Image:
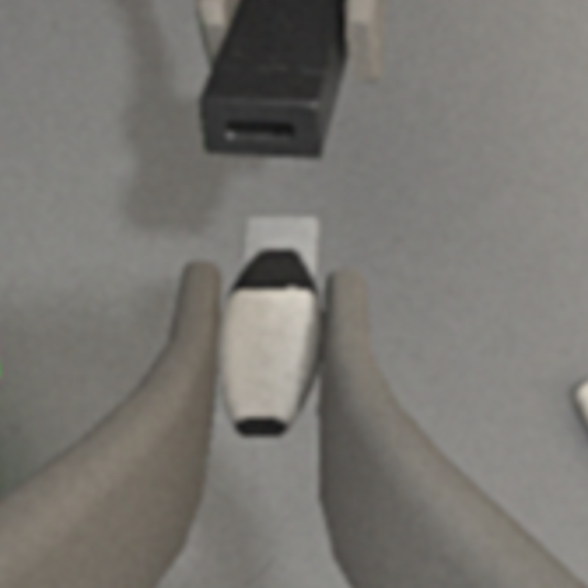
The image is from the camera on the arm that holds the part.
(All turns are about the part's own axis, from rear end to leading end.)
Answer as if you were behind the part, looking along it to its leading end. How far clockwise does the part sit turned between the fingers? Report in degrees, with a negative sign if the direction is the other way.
-7
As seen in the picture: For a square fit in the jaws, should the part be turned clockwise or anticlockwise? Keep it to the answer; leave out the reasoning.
clockwise
